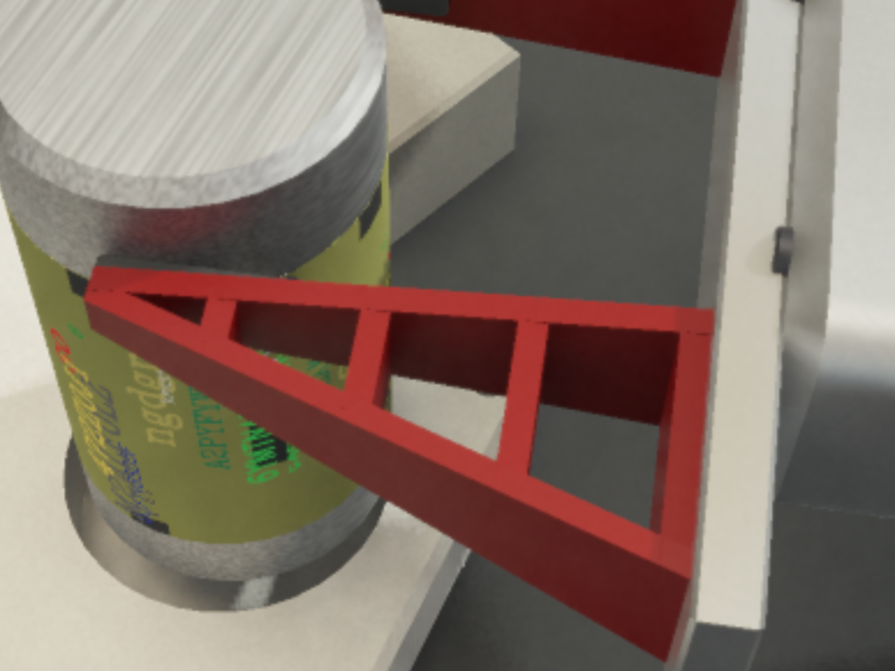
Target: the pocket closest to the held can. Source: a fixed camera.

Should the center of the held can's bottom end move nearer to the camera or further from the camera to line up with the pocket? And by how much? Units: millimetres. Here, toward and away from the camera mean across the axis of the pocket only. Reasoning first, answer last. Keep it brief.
Bottom at (239, 450), pocket at (228, 464)
Gap along the axis ≈ 1.1 mm
Pushed straight in, it lands at (240, 455)
Its miss has a component of 7.3 px further from the camera
Scale that way ≈ 6.4 px/mm
Offset = 7.3 / 6.4 = 1.1 mm
So: Nearer, 1.1 mm
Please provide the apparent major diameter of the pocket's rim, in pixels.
330 px
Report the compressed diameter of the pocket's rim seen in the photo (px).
280 px
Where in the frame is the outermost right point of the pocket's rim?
(389, 438)
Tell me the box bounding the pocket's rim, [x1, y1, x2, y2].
[64, 329, 392, 612]
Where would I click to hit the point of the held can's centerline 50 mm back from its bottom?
(204, 216)
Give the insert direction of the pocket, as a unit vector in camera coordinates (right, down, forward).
[-0.01, 0.53, 0.85]
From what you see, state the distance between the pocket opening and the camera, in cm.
24.6 cm
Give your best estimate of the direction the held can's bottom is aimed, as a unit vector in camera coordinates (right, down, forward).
[-0.01, 0.53, 0.85]
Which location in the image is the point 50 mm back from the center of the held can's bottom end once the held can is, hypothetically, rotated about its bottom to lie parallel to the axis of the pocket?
(204, 216)
